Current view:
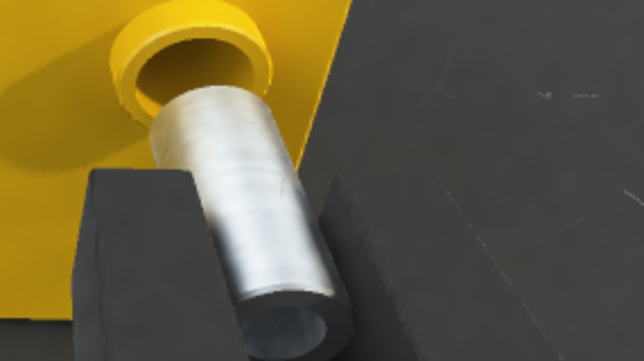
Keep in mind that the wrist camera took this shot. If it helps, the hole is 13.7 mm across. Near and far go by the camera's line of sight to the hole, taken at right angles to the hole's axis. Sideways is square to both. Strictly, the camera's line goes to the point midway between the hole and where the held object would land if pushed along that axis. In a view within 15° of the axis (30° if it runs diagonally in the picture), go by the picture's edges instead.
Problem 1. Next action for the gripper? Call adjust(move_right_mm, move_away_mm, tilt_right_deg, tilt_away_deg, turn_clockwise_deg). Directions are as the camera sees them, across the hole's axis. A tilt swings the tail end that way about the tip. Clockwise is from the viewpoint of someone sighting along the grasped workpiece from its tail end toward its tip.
adjust(0.0, 0.0, 0, 0, 0)
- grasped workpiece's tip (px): (210, 130)
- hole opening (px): (194, 82)
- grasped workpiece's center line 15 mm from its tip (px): (248, 239)
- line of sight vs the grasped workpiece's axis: 47 deg

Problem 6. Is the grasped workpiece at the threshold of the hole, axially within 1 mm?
no
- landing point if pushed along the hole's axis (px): (194, 83)
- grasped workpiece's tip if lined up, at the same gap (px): (210, 130)
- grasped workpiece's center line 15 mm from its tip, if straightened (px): (248, 239)
